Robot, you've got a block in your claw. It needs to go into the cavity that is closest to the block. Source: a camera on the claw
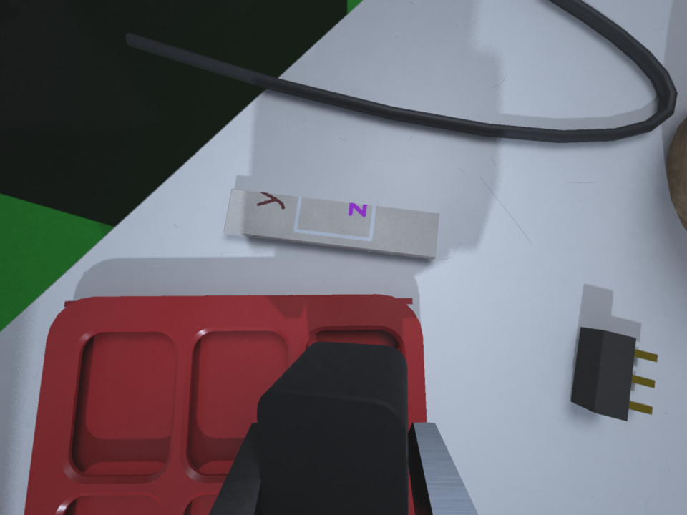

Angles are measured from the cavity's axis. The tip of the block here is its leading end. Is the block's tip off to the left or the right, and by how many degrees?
The right, 15°
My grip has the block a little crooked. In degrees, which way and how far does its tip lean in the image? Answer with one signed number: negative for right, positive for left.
-15°
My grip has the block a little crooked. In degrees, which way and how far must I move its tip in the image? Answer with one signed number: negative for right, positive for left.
15°
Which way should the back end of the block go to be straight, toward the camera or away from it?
Toward the camera, by 10°.
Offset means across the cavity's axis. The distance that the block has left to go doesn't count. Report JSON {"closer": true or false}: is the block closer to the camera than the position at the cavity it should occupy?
{"closer": true}
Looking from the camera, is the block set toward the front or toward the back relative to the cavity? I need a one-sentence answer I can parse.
It is set toward the front.
